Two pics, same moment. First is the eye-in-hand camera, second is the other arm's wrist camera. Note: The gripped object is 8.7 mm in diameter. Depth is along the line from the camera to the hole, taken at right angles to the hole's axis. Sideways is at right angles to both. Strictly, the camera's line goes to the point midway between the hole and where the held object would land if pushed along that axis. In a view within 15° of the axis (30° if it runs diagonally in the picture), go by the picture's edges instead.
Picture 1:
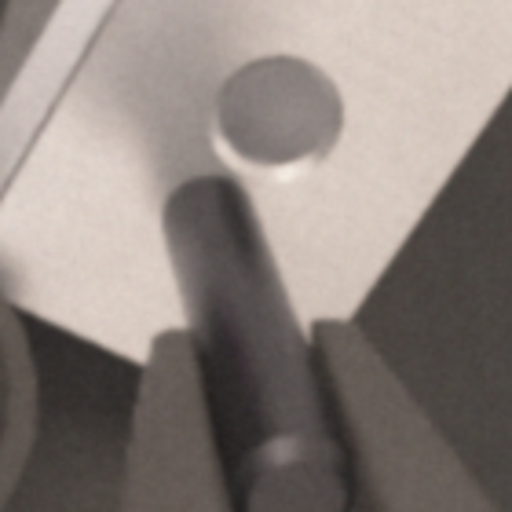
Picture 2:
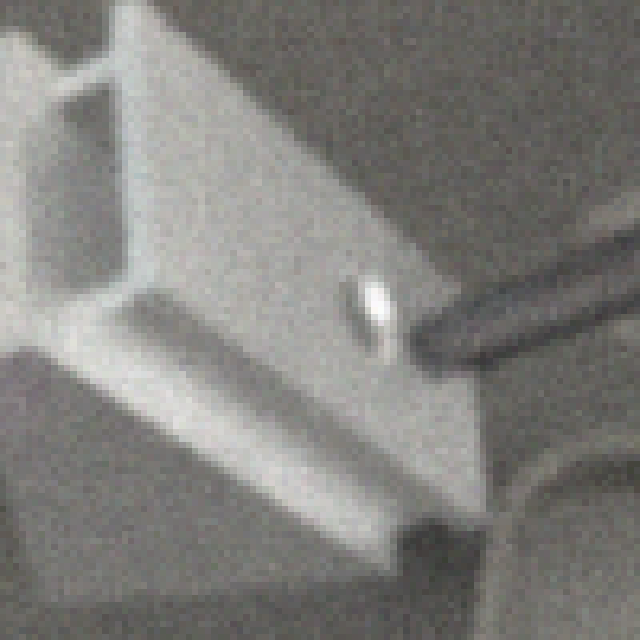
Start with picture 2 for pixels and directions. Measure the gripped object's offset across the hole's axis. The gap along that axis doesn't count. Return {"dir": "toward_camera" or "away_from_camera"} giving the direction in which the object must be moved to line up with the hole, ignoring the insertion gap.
{"dir": "toward_camera"}
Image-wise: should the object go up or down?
Up
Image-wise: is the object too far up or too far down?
Too far down
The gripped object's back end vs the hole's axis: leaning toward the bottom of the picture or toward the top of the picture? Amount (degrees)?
Up, 0.4°
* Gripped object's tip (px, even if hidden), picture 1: (207, 214)
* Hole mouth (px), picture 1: (276, 119)
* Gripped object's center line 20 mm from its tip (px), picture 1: (240, 320)
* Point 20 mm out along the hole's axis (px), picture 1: (318, 214)
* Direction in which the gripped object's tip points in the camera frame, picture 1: [-0.07, -0.41, 0.91]
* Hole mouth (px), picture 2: (367, 314)
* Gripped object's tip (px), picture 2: (420, 355)
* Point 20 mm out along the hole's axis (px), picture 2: (521, 253)
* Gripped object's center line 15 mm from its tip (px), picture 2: (532, 311)
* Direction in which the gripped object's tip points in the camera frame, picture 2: [-0.85, 0.27, 0.46]
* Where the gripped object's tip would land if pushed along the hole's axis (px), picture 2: (411, 358)
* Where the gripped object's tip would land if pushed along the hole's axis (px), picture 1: (205, 209)
